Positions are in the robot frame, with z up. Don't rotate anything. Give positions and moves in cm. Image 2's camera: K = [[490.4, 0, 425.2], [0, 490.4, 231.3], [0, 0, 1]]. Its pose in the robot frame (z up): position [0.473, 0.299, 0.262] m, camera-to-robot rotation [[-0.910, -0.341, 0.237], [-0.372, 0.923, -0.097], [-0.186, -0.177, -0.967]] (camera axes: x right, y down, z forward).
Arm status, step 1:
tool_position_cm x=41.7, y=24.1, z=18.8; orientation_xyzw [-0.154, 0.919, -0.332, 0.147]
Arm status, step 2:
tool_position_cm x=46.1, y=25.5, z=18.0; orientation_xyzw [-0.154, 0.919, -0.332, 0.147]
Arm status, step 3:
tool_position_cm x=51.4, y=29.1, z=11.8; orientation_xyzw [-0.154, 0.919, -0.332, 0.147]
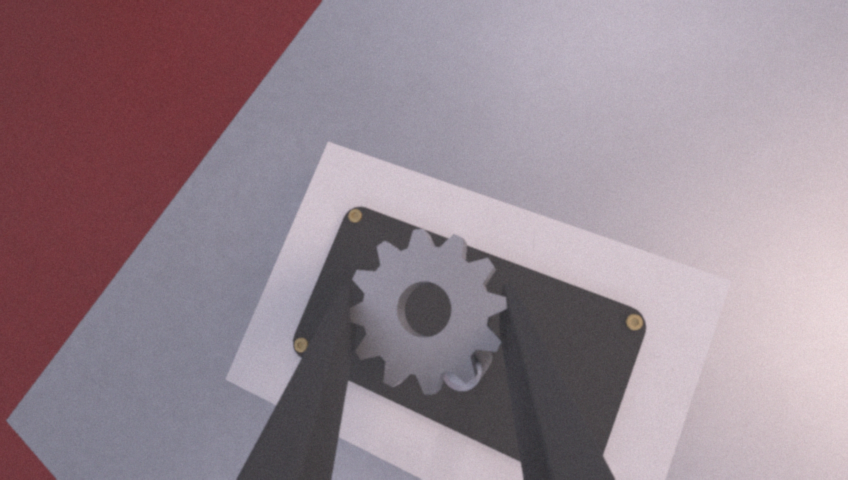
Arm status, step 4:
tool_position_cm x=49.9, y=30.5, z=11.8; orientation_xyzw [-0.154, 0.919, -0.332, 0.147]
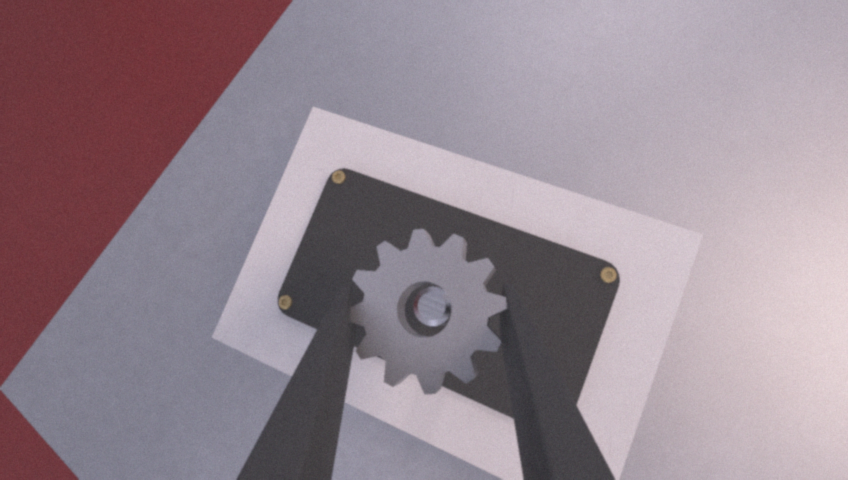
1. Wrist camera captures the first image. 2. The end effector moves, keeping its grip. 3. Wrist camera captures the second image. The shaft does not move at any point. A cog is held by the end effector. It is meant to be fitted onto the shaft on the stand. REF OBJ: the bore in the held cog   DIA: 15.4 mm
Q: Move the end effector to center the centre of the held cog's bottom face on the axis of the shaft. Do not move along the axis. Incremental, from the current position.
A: x=0.1, y=-0.1, z=0.0
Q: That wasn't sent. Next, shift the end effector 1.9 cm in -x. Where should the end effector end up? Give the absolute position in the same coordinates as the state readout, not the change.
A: x=48.0, y=30.5, z=11.8
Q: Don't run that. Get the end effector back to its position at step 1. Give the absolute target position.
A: x=41.7, y=24.1, z=18.8
